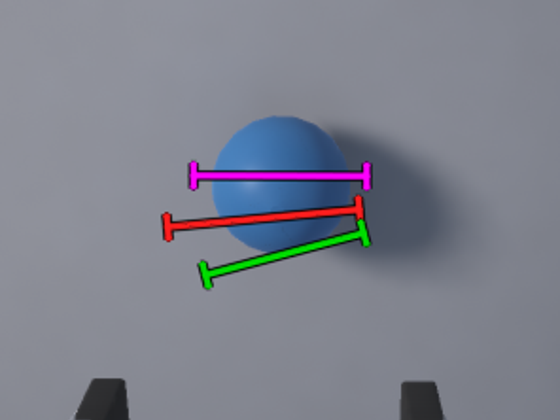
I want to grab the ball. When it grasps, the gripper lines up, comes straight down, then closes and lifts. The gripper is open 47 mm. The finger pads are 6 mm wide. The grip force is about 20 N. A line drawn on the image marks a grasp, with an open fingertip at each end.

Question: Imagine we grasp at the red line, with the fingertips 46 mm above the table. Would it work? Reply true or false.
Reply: false
